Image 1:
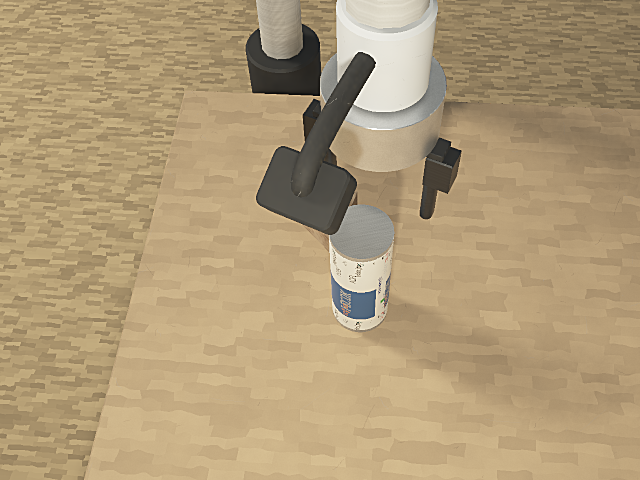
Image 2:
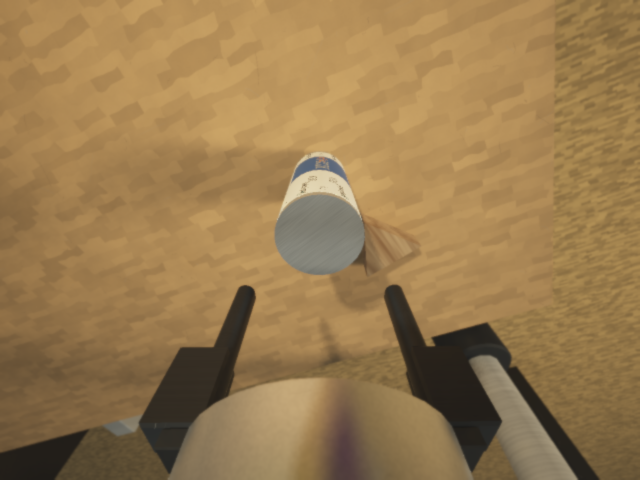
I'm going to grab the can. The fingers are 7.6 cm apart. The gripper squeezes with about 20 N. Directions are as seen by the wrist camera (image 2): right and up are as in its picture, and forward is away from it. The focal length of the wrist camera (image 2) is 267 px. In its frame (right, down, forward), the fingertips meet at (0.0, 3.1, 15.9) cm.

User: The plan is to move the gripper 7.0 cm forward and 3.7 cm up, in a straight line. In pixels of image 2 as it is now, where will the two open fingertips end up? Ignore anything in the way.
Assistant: (275, 233) and (364, 233)

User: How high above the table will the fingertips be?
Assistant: 6.8 cm

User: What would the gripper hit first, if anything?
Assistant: Nothing
